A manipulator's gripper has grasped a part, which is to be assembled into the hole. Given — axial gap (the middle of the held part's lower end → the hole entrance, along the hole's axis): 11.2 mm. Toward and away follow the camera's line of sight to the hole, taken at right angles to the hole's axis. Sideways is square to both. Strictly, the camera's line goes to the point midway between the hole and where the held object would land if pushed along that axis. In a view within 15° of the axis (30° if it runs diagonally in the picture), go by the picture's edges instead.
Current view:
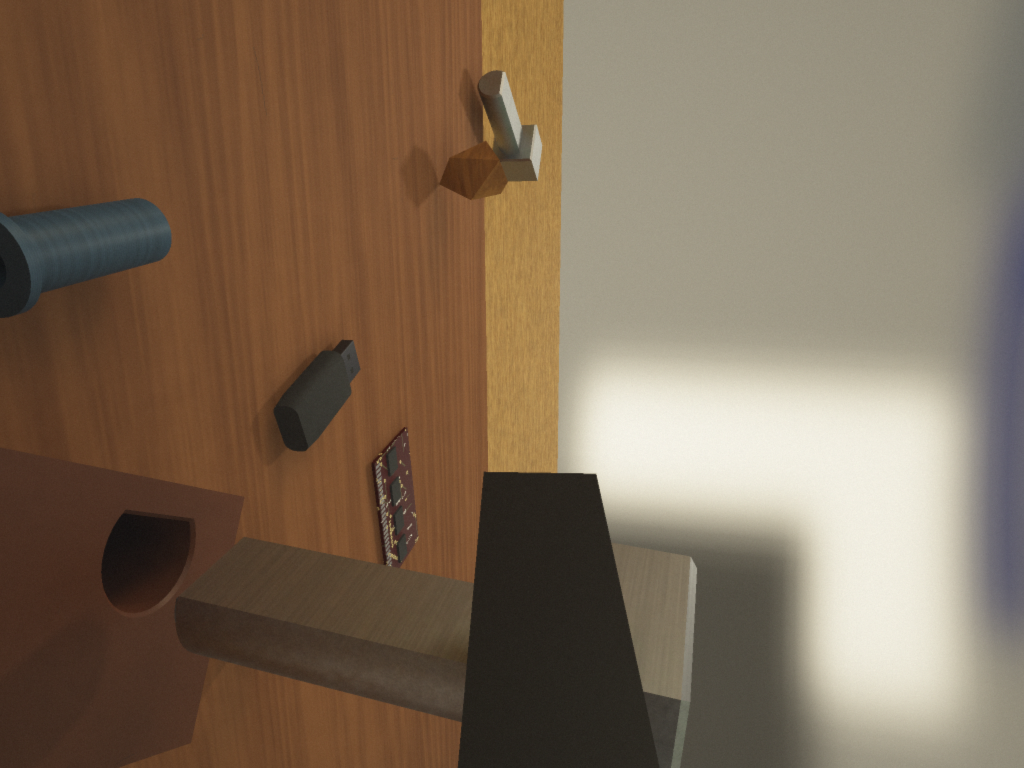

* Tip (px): [212, 590]
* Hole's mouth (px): [152, 552]
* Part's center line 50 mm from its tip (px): [530, 662]
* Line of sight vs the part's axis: 56 deg
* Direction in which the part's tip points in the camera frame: [-0.96, -0.12, 0.25]
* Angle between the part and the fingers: 74 deg
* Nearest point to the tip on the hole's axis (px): [214, 560]
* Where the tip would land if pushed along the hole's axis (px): [150, 581]
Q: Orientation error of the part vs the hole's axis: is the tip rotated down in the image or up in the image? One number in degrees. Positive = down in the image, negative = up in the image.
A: -4
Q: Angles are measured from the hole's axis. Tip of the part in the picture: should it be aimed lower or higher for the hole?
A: lower
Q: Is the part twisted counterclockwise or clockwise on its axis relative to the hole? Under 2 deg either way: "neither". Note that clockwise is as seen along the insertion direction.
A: Counterclockwise
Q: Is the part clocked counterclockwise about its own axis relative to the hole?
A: Yes
